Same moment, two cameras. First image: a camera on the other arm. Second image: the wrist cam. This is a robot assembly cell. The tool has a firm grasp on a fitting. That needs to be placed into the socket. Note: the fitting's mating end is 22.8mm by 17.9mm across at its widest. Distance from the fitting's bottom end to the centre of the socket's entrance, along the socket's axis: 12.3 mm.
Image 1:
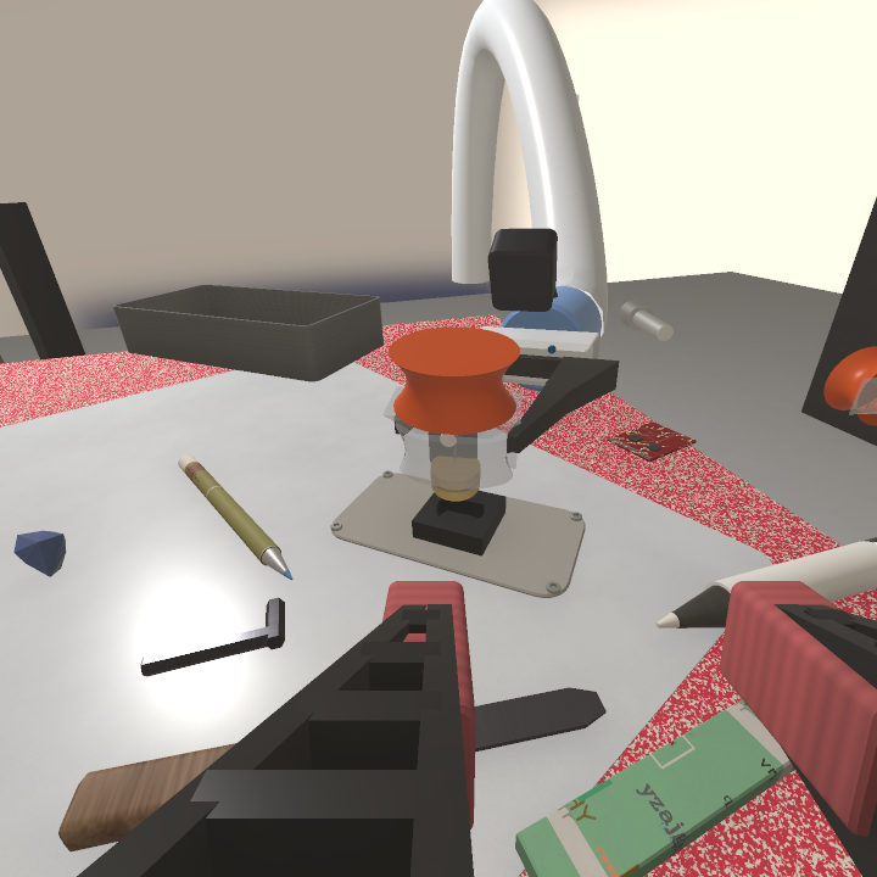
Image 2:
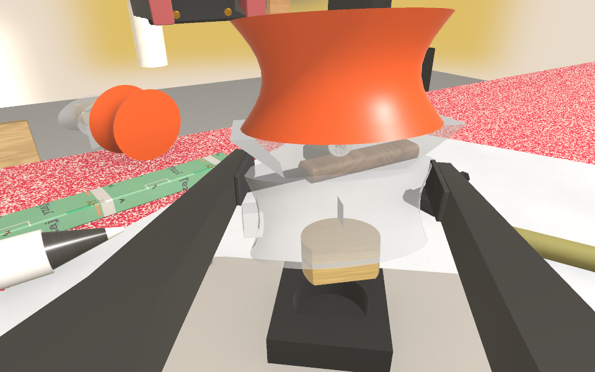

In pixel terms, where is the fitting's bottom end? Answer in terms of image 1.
[455, 485]
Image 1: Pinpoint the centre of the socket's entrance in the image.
[460, 508]
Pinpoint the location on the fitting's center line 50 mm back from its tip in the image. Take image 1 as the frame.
[454, 392]
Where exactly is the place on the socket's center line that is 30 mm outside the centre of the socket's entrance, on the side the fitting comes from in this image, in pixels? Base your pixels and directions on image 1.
[459, 454]
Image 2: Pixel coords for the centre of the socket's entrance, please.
[331, 299]
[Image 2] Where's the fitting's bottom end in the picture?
[340, 269]
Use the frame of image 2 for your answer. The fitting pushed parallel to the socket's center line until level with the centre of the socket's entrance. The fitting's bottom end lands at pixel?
[338, 300]
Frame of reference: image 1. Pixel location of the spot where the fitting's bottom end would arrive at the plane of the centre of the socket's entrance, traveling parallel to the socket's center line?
[456, 507]
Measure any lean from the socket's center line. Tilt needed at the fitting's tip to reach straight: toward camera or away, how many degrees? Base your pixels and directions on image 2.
Away, 5.9°
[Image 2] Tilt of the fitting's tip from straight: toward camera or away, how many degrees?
Toward, 5.9°
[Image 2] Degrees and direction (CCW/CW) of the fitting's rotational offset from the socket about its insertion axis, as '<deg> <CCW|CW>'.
14.4 CCW
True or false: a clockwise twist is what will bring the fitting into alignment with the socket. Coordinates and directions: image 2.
True
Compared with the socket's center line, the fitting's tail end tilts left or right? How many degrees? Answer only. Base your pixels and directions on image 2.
Left, 2.9°
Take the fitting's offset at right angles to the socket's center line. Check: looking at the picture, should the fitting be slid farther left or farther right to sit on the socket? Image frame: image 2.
Farther left
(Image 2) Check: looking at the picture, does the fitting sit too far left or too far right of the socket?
Too far right
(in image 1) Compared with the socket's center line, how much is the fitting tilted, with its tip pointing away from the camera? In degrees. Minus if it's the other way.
6.6
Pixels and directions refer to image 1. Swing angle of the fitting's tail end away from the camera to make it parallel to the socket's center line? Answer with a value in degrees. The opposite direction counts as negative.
6.6
